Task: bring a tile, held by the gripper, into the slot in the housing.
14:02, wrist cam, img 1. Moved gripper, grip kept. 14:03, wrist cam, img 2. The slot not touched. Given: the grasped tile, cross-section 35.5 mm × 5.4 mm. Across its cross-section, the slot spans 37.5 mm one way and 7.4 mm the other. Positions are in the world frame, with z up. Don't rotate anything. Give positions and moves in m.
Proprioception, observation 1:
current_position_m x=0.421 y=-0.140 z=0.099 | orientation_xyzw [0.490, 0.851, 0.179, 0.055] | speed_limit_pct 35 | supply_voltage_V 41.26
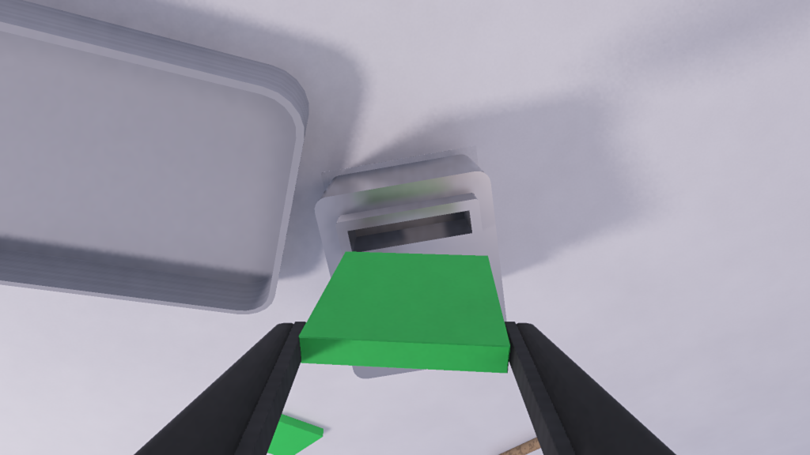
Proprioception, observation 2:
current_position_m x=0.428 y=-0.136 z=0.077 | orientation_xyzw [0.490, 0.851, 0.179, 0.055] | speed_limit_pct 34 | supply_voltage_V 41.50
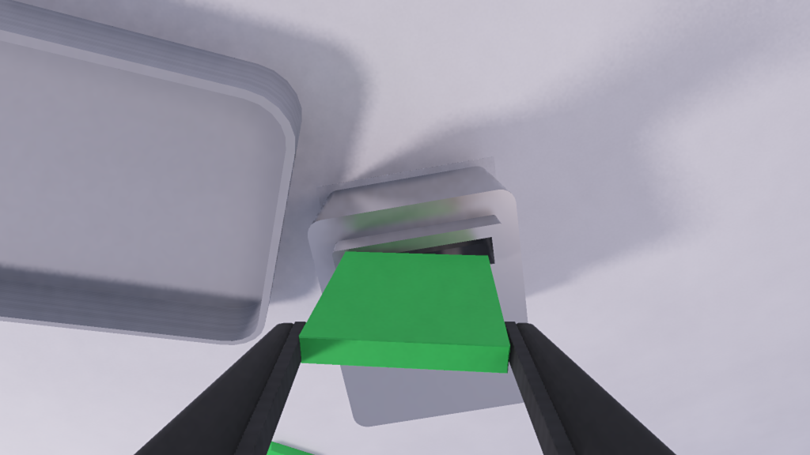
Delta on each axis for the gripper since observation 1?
x=0.007 y=0.004 z=-0.022
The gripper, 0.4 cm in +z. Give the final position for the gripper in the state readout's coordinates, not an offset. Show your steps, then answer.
Now at x=0.428 y=-0.136 z=0.077
Move by x=0.000 y=0.000 z=0.004
x: 0.428 + 0.000 = 0.428
y: -0.136 + 0.000 = -0.136
z: 0.077 + 0.004 = 0.081
=> x=0.428 y=-0.136 z=0.081
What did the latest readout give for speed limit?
34%
